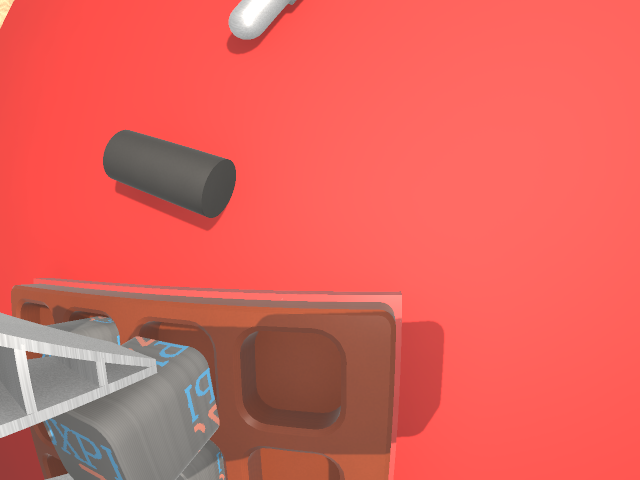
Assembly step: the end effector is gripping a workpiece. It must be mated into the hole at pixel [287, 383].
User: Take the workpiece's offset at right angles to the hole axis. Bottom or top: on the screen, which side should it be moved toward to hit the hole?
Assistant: bottom

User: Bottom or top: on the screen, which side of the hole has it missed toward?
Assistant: top

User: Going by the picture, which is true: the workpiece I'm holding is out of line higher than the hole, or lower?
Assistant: higher

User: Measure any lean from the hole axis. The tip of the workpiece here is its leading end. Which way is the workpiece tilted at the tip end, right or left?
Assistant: Right

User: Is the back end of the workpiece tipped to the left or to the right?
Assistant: left

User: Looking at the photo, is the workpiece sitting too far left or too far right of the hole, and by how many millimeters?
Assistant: Too far left, 23 mm

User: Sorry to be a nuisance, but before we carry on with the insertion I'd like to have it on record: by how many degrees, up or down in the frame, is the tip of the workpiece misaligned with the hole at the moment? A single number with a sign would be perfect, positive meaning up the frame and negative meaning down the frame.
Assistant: +12°

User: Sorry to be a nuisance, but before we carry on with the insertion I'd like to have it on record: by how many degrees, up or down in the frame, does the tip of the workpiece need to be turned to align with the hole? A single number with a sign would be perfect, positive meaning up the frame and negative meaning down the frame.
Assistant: -12°

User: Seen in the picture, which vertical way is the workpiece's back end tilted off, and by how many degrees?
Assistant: Down, 12°
